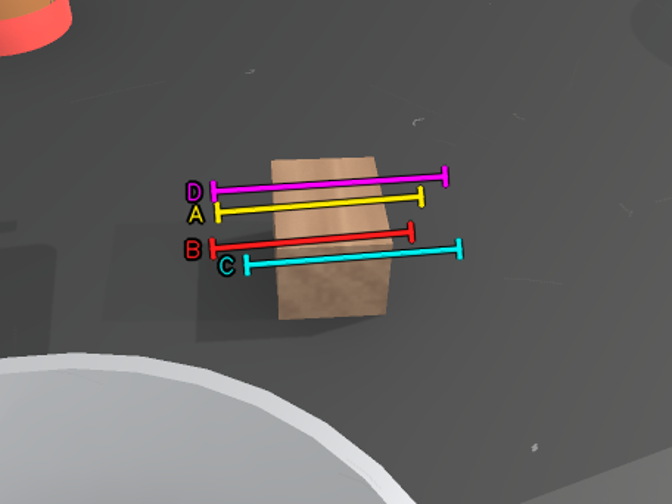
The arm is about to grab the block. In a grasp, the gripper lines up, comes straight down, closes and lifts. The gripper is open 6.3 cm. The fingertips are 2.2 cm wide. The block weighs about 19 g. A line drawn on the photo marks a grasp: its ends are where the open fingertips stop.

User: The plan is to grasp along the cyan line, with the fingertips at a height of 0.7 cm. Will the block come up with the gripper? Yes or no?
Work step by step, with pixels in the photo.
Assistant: Open fingertips: (246, 265) and (459, 248)
Way in: clear.
The fingers overlap it by 2.0 cm from their tips.
Width at the pads: 2.9 cm
Once gripped, the pads press on it head-on.
Weight: about 19 g
Center of mass: (327, 236), 0.2 cm horizontally from the middle of where it's gripped
The pads can hold that.
Answer: Yes
